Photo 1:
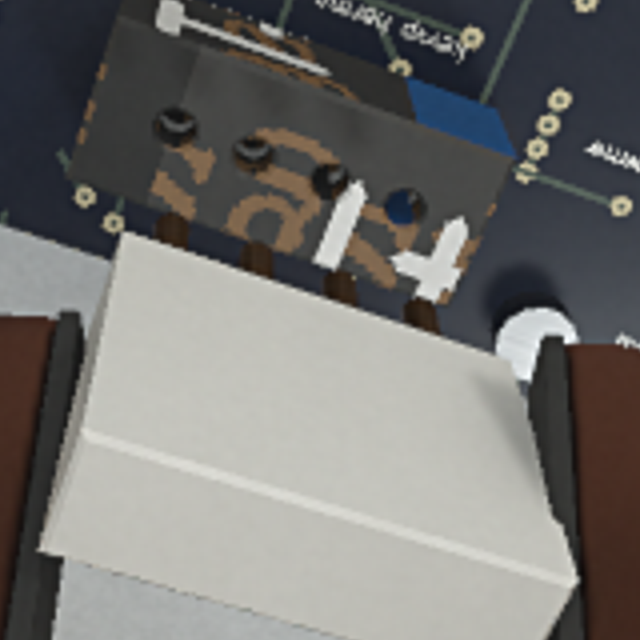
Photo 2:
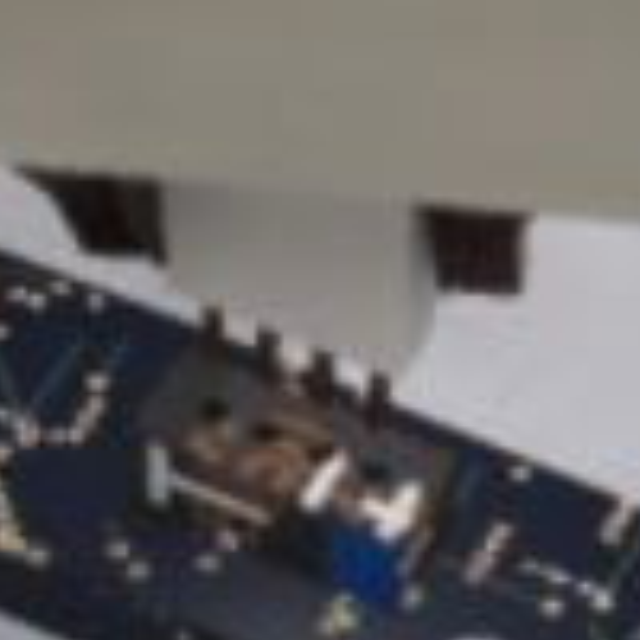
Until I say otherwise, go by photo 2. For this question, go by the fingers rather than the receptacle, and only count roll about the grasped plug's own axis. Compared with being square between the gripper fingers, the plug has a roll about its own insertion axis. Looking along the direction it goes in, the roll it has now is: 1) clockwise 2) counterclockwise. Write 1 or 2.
1
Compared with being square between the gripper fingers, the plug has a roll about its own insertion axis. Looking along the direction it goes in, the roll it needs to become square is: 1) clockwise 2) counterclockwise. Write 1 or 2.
2
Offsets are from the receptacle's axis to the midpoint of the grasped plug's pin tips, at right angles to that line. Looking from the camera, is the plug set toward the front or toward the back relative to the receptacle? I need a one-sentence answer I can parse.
It is set toward the front.
